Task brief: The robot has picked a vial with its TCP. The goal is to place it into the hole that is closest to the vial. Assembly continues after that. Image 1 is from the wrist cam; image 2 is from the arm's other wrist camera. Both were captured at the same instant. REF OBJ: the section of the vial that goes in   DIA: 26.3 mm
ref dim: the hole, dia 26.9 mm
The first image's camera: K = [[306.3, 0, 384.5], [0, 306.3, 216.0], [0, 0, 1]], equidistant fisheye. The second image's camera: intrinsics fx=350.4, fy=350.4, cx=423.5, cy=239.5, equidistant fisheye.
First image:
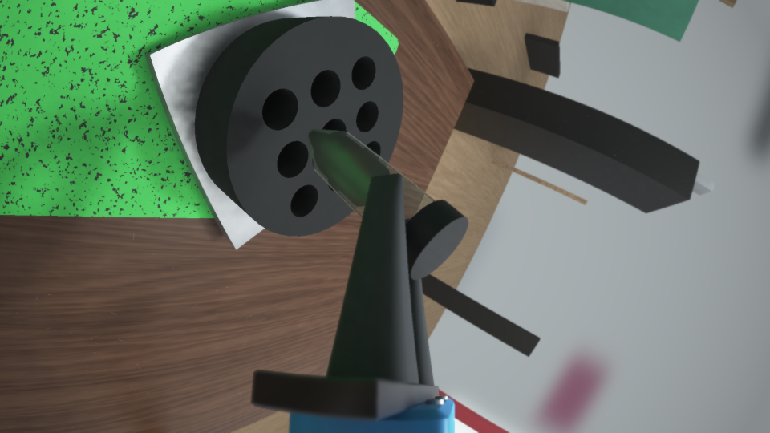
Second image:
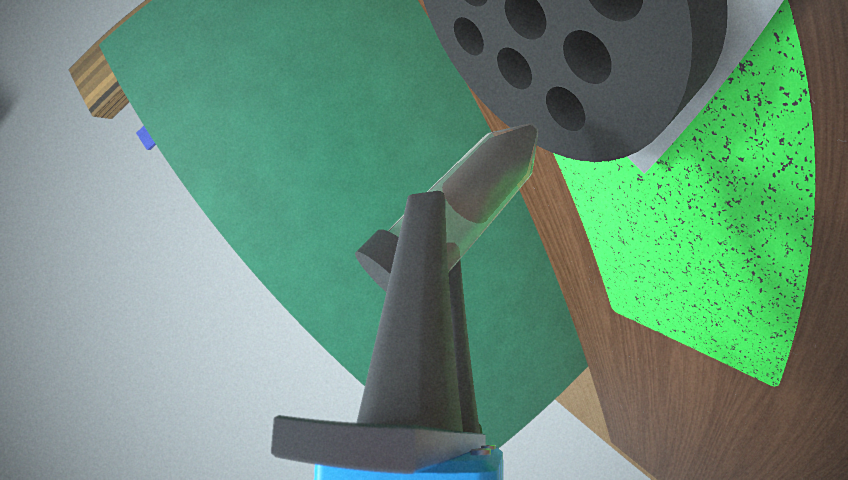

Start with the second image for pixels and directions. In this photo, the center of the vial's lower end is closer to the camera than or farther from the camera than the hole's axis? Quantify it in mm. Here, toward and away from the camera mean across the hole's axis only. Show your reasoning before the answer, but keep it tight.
The second image: leading end at (532, 129), hole at (565, 109)
The first image: leading end at (312, 134), hole at (280, 109)
Let g be the gap along the axis, d the offset away from the second image's camera, and s the offset downward in the second image
s ≈ -1.4 mm
In the second image it looks 18.4 mm out along the axis: 0.75 g + 0.66 d = 18.4
In the first image it looks 7.4 mm across the axis (down is positive): -0.95 d + 0.31 s = 7.4
Solving: g = 31.8 mm, d = -8.2 mm
Answer: 8.2 mm closer
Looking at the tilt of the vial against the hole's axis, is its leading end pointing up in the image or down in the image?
Up
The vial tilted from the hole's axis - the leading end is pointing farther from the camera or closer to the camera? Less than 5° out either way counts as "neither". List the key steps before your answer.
If it were straight, the vial would be seen about 55° from end-on
It's seen about 45° from end-on
Its tail end leans 55 - 45 = 10° closer to the camera, so its leading end points farther from the camera
Answer: Farther
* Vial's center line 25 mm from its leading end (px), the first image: (335, 155)
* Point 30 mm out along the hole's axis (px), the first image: (309, 119)
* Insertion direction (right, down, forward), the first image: [-0.77, -0.42, 0.48]
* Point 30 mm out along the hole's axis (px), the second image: (528, 135)
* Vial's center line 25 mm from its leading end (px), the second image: (504, 159)
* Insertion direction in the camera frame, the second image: [0.78, -0.60, 0.17]
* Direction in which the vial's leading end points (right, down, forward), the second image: [0.65, -0.69, 0.33]
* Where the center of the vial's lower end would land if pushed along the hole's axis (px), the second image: (571, 101)
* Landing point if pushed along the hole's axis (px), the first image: (281, 122)
